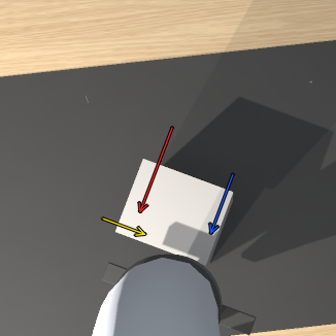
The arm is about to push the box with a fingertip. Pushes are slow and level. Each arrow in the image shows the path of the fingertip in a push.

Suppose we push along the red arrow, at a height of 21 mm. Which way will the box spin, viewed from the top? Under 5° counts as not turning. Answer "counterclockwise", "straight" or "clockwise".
counterclockwise
